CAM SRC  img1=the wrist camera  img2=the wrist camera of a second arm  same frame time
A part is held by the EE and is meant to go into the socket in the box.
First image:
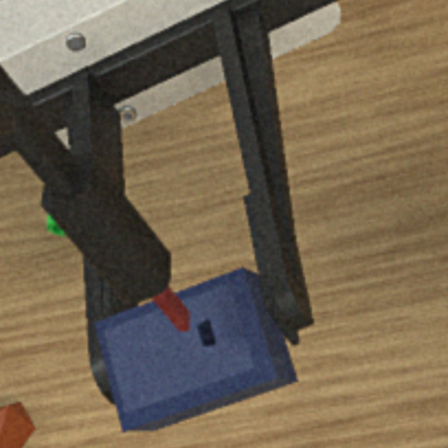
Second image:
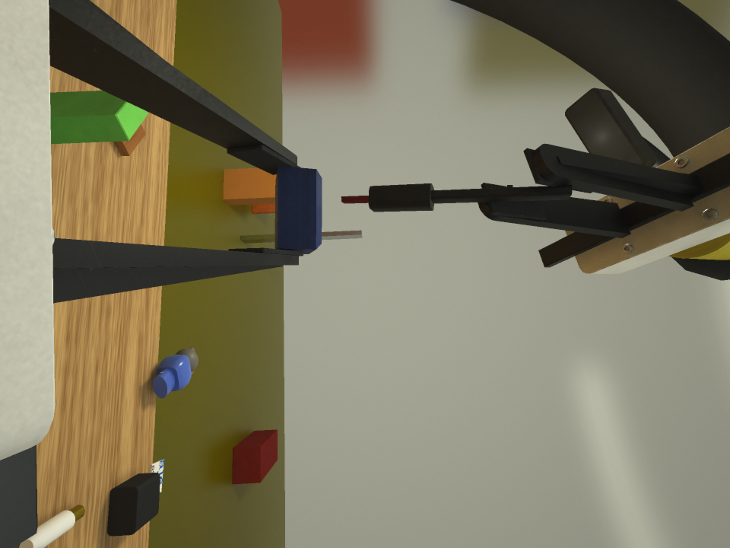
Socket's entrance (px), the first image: (206, 333)
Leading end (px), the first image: (184, 323)
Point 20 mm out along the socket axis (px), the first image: (161, 323)
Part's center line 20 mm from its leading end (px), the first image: (120, 245)
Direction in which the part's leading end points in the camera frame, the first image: [0.47, 0.68, 0.56]
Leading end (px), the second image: (343, 200)
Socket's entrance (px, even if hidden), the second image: (319, 199)
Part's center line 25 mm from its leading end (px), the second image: (405, 198)
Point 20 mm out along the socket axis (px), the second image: (368, 202)
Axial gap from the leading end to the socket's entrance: 9.2 mm
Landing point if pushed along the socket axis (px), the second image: (319, 198)
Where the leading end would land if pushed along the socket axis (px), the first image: (204, 327)
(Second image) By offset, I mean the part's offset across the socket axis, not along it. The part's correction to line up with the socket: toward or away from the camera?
Away
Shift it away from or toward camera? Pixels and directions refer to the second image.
Away
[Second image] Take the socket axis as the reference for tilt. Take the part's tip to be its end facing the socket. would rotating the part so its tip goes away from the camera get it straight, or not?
no
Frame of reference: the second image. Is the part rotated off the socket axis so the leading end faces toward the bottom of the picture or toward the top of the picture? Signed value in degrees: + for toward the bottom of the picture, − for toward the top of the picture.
5
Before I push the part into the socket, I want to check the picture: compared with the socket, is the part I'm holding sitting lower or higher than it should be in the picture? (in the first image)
higher
